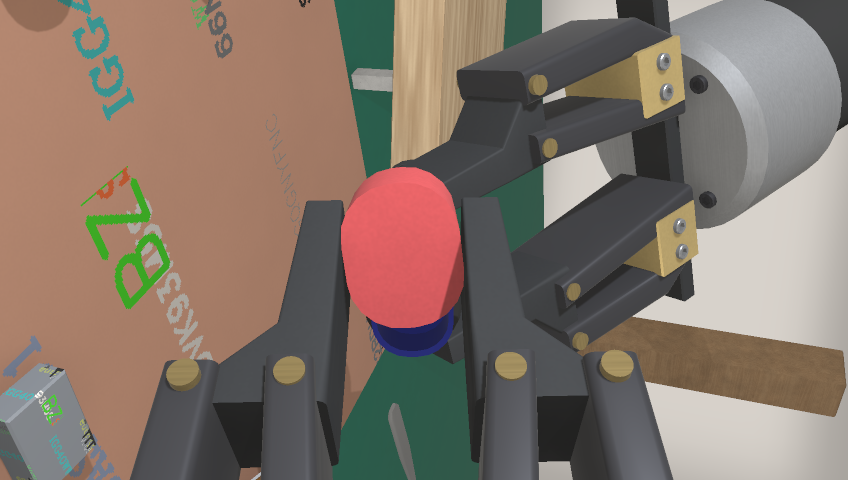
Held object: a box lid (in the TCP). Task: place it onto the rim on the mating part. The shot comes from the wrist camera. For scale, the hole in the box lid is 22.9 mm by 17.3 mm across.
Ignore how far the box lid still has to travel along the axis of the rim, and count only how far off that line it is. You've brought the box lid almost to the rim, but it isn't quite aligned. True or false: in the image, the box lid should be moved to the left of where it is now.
False

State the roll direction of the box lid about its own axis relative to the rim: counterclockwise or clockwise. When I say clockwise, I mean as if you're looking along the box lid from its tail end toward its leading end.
counterclockwise

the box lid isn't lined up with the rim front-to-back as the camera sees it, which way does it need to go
back, away from the camera

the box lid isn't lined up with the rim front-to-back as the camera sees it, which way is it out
forward, toward the camera

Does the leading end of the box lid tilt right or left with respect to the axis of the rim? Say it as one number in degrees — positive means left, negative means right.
0

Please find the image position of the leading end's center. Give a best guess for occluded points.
[404, 233]

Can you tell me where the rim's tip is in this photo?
[412, 305]

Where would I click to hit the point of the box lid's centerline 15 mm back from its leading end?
[403, 254]

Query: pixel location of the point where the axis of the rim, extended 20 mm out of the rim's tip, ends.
[411, 344]

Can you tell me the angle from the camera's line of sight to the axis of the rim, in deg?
20°

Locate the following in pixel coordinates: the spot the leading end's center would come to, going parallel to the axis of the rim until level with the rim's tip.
[404, 233]

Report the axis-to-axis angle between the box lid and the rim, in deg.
0°
